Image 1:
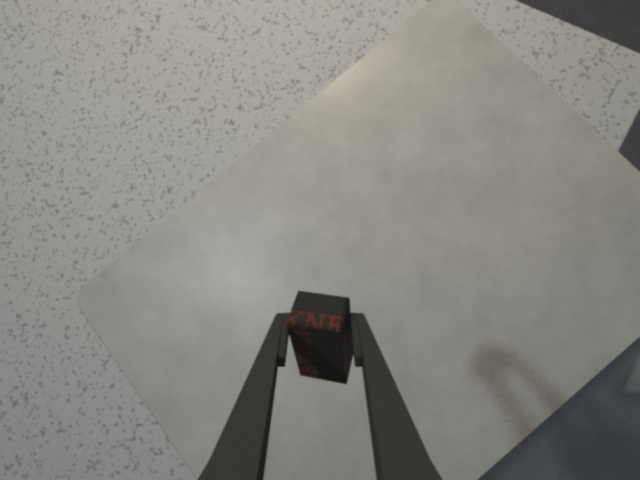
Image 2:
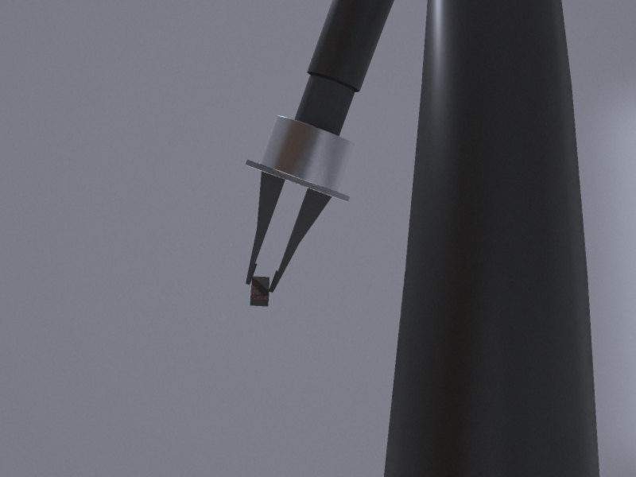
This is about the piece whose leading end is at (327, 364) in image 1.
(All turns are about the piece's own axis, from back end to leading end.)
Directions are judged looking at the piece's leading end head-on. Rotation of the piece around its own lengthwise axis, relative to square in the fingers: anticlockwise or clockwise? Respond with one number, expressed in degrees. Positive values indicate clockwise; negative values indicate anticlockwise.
-14
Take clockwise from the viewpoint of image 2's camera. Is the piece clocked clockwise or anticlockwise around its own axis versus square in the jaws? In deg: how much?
14° anticlockwise
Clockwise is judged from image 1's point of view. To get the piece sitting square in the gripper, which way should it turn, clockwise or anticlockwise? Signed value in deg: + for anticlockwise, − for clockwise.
14
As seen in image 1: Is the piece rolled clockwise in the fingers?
yes
